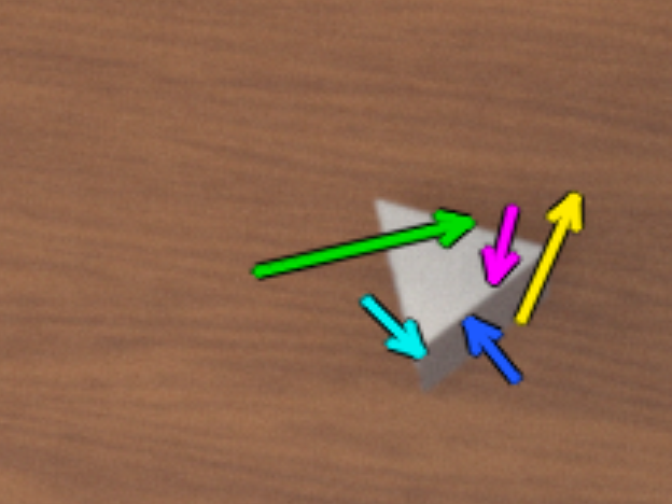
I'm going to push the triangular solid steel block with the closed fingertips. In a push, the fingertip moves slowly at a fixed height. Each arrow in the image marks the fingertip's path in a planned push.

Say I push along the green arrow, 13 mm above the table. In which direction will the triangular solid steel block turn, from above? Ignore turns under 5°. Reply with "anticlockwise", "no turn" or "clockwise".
clockwise
